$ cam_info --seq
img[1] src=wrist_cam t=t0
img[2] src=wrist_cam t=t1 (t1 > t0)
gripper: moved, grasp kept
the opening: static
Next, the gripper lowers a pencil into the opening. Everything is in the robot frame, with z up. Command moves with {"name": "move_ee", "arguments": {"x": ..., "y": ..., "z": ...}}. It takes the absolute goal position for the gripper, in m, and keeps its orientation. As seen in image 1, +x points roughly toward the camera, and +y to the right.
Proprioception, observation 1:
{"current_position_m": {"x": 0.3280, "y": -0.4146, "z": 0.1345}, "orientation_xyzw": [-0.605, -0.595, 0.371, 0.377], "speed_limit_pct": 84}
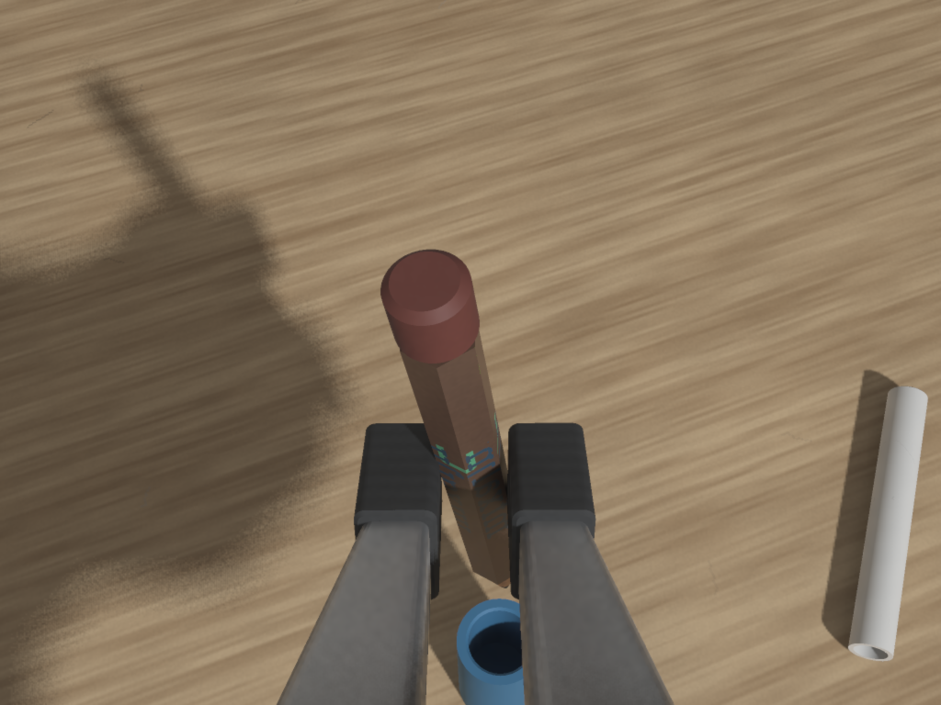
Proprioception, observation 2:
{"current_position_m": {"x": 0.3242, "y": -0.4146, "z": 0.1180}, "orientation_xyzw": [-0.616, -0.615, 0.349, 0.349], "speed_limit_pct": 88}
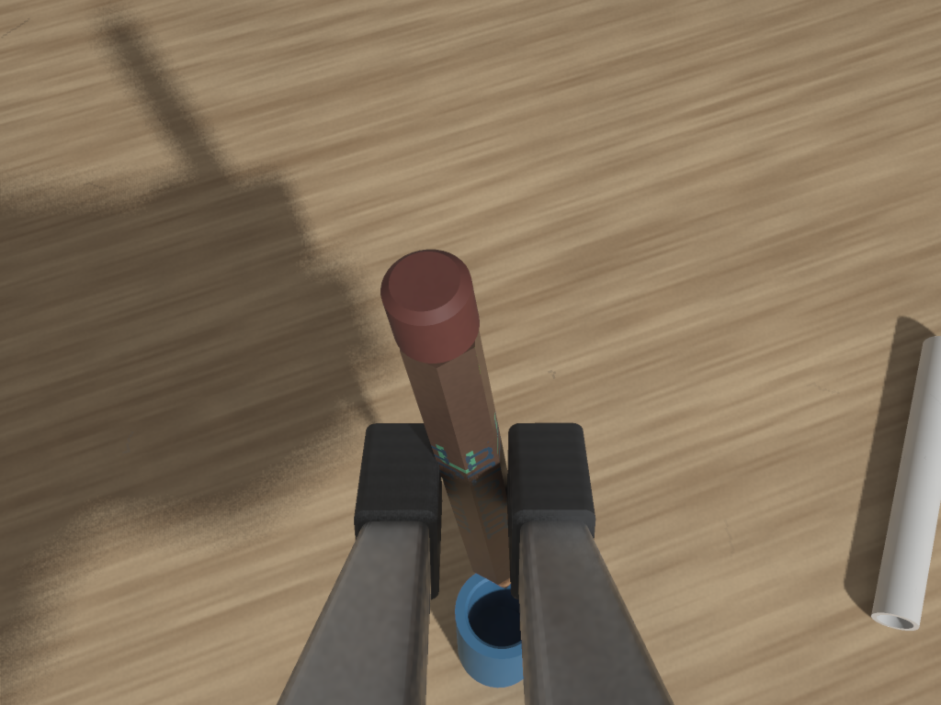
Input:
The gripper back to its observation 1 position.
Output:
{"name": "move_ee", "arguments": {"x": 0.3280, "y": -0.4146, "z": 0.1345}}
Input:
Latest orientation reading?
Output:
[-0.616, -0.615, 0.349, 0.349]
